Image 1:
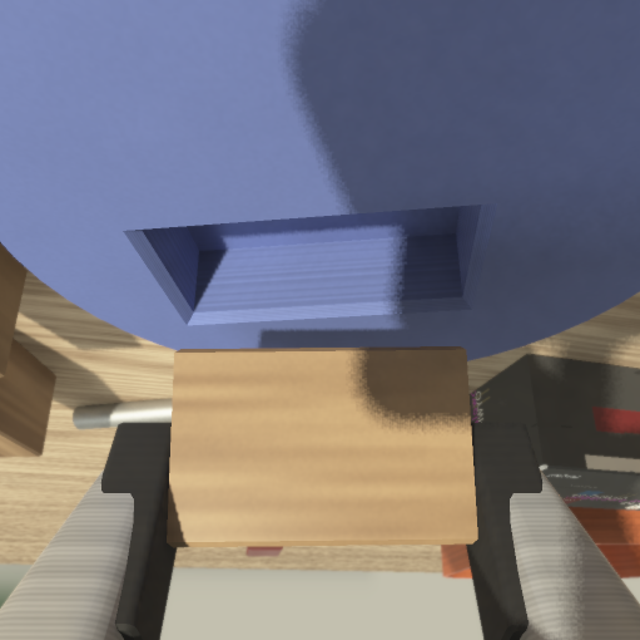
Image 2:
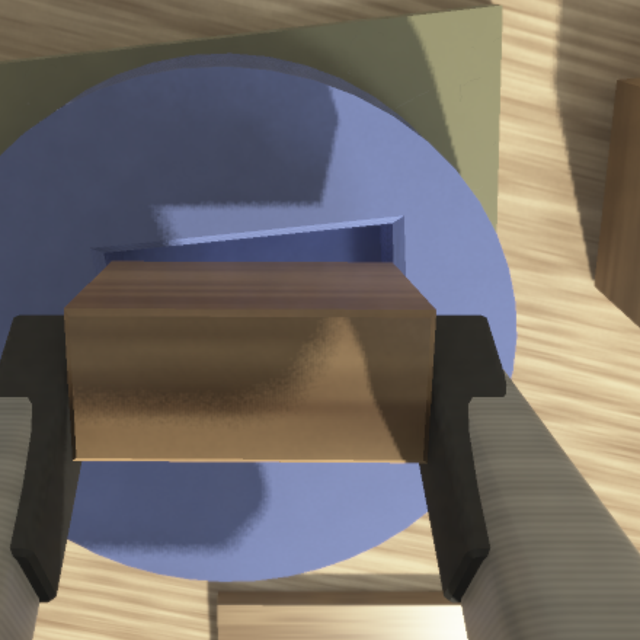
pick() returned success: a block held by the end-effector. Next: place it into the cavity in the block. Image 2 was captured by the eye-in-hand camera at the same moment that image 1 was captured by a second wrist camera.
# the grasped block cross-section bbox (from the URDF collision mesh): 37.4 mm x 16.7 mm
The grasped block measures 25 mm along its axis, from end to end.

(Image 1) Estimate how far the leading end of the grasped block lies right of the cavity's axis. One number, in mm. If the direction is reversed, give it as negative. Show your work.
Leading end at [320, 361], cavity at [316, 274]
Gap along the axis ≈ 11.7 mm
Pushed straight in, it lands at [320, 290]
Its miss has a component of 3.5 px right
Scale that way ≈ 6.85 px/mm
Offset = 3.5 / 6.85 = 0.5 mm
So: 0.5

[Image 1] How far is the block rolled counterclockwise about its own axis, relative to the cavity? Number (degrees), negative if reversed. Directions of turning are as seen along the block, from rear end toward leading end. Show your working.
Across its leading end, its midline runs from [192, 363] to [447, 360]
Matched to the cavity, that would run from [196, 366] to [450, 357]
So it's rolled about 6° clockwise
So: -6

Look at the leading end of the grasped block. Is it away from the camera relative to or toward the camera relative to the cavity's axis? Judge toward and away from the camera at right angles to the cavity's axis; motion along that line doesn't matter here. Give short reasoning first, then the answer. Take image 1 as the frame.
Image 1: leading end at [320, 361], cavity at [316, 274]
Image 2: leading end at [251, 320], cavity at [254, 310]
Let g be the gap along the axis, d the offset away from image 1's camera, and s the offset to the right in image 1
s ≈ 0.5 mm
In image 1 it looks 12.2 mm out along the axis: 0.84 g + 0.54 d = 12.2
In image 2 it looks 1.4 mm out along the axis: 0.44 g - 0.9 d - 0.01 s = 1.4
Solving: g = 11.8 mm, d = 4.2 mm
So: away

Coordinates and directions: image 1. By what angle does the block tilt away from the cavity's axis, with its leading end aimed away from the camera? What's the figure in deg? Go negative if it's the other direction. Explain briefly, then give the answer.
If it were straight, the block would be seen about 66° from end-on
It's seen about 76° from end-on
Its rear end leans 76 - 66 = 10° away from the camera, so its leading end points toward the camera
So: -10

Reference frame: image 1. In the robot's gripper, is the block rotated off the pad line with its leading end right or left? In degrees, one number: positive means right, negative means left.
-1
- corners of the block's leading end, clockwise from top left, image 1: [180, 349], [460, 346], [437, 372], [203, 375]
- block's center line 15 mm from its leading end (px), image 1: [321, 468]
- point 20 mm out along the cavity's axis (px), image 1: [316, 406]
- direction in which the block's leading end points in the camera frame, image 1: [-0.01, -0.98, 0.21]
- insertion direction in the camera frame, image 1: [0.00, -0.92, 0.38]
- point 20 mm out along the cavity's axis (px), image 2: [255, 380]
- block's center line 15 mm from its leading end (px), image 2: [250, 357]
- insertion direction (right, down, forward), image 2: [0.00, -0.39, 0.92]
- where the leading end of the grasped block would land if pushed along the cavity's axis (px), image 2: [251, 285]

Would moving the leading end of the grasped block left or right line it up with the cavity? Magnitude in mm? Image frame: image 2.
0.5 mm right
